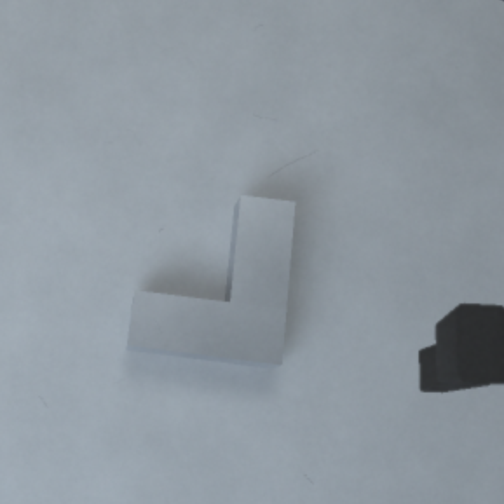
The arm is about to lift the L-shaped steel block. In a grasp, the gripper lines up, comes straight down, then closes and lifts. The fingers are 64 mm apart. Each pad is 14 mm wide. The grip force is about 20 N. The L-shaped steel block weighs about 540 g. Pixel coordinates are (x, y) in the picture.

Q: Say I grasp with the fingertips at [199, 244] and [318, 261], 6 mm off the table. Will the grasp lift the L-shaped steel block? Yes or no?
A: Yes
